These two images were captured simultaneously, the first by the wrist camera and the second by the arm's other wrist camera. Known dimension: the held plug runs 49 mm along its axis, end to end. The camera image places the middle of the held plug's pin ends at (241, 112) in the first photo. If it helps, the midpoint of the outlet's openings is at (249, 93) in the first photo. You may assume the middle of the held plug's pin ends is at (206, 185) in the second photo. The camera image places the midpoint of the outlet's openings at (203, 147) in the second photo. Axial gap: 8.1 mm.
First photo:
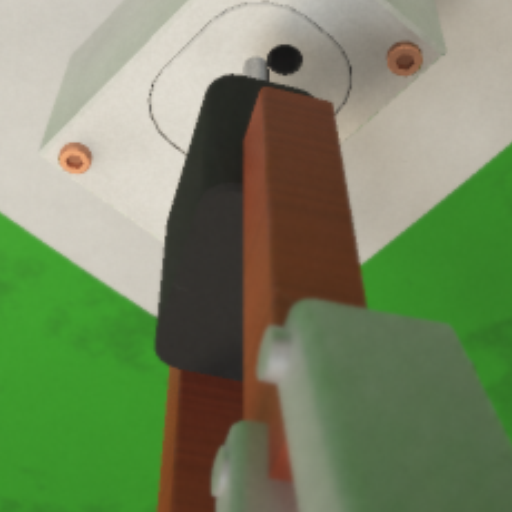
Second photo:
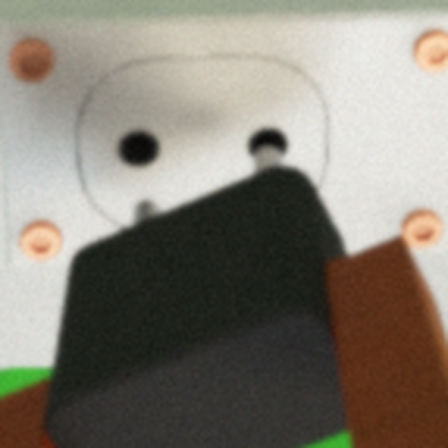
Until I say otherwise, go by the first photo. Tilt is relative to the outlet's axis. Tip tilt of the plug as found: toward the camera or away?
As found, the tip is tilted 3° away from the camera.

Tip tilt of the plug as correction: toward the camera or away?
As correction, the tip should be tilted 3° toward the camera.

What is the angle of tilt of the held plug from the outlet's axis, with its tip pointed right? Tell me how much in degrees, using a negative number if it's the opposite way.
-2

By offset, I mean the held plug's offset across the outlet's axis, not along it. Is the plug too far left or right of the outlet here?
left

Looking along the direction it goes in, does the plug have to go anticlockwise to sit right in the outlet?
No

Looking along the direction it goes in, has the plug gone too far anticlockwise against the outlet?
Yes

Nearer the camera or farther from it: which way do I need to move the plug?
Farther from it.

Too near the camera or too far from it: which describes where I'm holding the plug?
Too near the camera.
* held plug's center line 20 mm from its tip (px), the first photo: (240, 177)
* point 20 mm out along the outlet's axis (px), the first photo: (245, 157)
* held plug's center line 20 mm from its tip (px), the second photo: (207, 266)
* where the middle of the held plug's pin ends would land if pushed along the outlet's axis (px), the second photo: (203, 156)
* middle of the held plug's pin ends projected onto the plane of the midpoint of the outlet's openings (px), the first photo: (242, 88)
